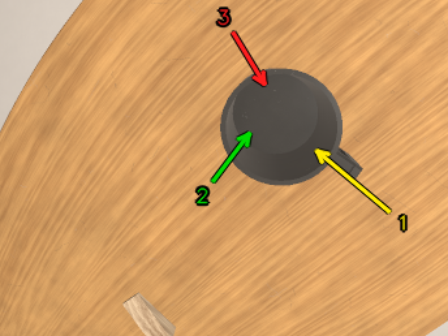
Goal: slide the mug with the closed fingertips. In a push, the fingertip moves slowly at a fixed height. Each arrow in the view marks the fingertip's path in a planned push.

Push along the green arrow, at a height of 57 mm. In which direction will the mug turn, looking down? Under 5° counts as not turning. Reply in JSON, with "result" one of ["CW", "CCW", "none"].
{"result": "CW"}
